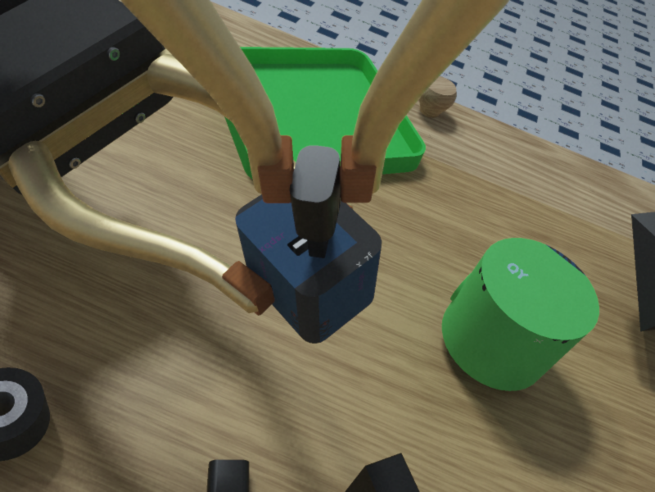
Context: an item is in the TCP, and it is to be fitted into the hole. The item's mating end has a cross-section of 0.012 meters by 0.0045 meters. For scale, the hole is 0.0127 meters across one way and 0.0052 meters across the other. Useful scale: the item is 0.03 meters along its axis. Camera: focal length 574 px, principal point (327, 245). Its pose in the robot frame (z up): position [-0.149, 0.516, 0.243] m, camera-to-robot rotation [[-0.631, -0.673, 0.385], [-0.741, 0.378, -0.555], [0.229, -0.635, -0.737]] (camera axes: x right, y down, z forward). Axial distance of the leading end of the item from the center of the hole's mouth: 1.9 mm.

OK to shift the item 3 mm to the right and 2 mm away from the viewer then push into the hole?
Not yet. That move goes the wrong way. Tilt the item's tail end 2° to the right, pivoting on its tip. Twist it 39° clockwise, as seen from its tail end. Move the item 3 mm to the left and 2 mm away from the viewer. Then guide it straight in.
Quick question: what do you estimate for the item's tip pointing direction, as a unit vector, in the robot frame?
[-0.03, -0.31, -0.95]
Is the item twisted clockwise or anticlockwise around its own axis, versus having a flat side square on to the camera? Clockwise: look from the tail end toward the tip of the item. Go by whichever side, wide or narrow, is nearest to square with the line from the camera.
clockwise
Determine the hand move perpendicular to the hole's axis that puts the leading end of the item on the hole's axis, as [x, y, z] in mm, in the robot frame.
[3.2, 1.4, -0.5]
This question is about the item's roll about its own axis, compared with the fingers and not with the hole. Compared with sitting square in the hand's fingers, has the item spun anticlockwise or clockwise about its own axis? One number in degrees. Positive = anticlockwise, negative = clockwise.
-11
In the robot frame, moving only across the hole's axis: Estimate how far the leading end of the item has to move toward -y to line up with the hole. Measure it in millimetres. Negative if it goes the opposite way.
-1
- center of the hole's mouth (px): (309, 238)
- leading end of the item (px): (320, 239)
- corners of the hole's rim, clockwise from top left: (286, 244), (320, 220), (332, 231), (297, 256)
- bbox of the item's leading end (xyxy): [308, 220, 332, 259]
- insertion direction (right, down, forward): [0.00, 0.53, 0.85]
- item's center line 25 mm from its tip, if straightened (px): (319, 182)
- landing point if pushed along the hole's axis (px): (321, 242)
